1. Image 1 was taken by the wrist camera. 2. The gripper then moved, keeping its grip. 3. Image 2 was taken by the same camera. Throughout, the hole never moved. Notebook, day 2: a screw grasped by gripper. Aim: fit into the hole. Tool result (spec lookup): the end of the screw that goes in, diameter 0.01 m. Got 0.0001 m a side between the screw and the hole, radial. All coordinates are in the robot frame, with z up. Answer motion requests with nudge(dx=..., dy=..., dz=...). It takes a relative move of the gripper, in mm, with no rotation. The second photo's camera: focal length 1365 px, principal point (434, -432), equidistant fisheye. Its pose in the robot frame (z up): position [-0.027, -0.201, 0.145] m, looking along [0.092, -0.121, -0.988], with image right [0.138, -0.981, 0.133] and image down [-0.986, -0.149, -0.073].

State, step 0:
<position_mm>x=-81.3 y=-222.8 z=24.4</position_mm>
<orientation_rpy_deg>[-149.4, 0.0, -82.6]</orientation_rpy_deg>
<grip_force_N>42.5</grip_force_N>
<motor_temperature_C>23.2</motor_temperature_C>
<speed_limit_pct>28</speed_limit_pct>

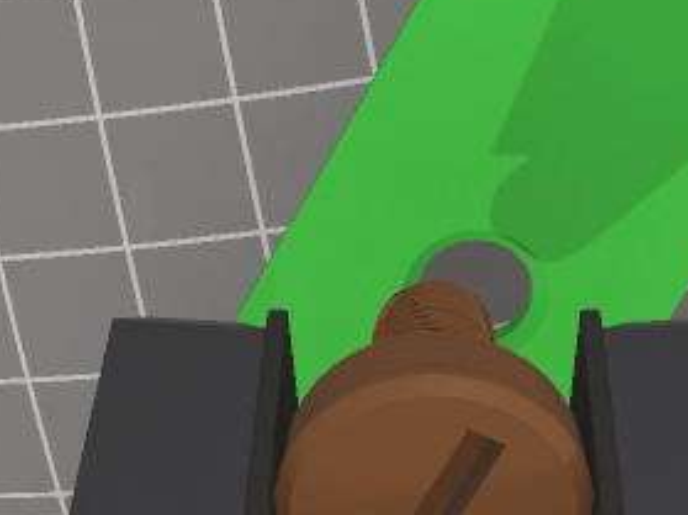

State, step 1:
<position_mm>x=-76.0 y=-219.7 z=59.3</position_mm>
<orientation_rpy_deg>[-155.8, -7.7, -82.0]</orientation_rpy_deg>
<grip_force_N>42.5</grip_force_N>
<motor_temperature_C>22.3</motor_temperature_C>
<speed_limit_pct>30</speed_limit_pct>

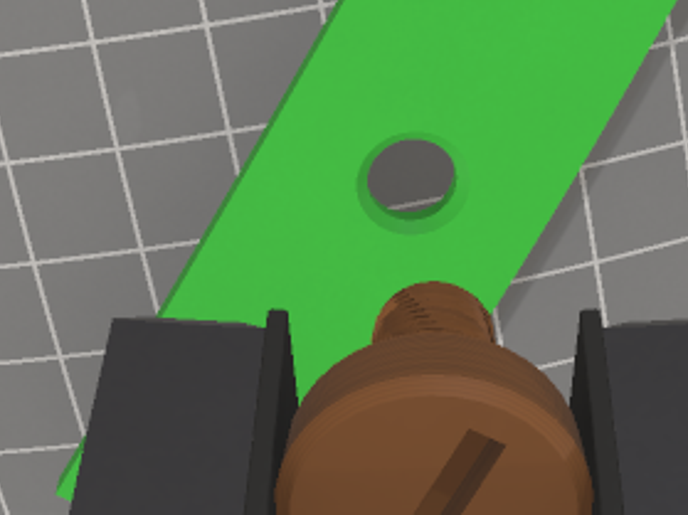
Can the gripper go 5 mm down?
nudge(dx=0.0, dy=0.0, dz=-5.0)

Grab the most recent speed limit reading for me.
30%
